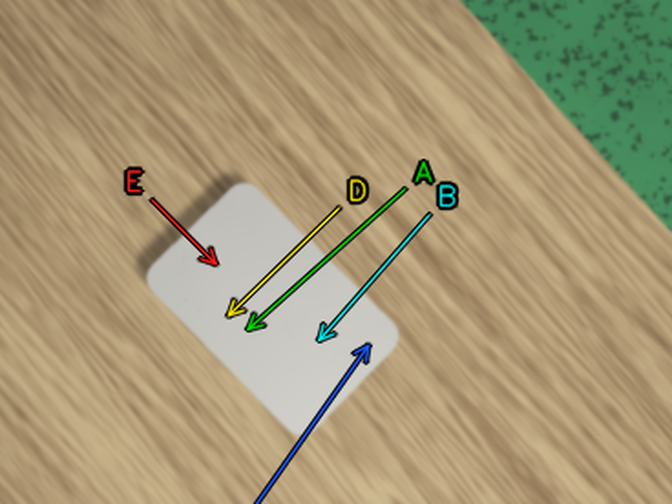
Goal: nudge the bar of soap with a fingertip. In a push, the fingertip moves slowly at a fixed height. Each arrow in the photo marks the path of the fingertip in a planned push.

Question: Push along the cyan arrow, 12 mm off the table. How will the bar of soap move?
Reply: It slides, and turns clockwise by about 25° (seen from above).
